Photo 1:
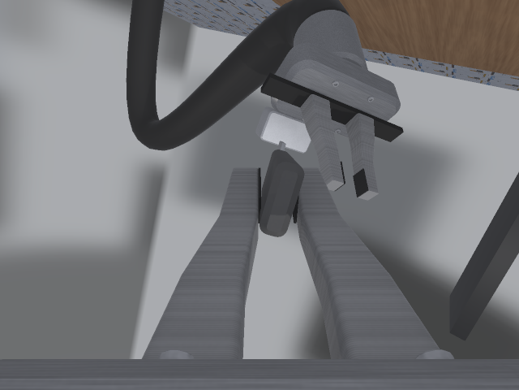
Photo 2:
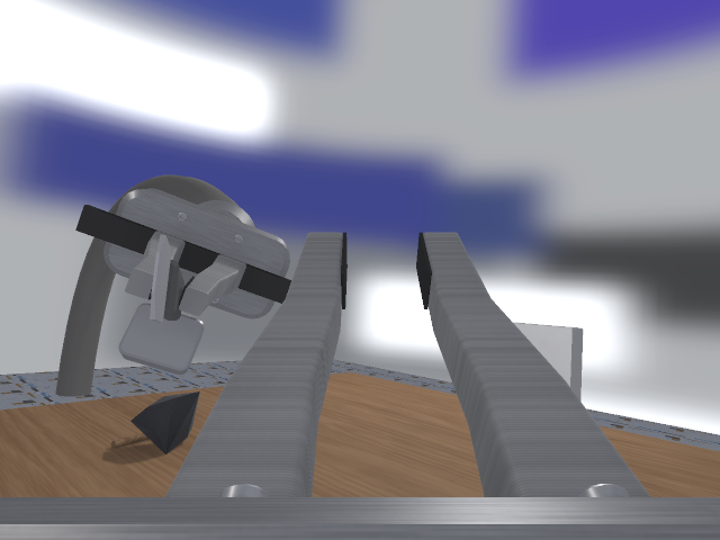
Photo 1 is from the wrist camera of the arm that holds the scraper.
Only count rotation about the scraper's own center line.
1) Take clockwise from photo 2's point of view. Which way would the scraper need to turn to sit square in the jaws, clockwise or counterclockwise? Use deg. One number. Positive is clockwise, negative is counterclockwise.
16
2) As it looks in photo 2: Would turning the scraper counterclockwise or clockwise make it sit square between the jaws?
clockwise
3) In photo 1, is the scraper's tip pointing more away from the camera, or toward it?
away
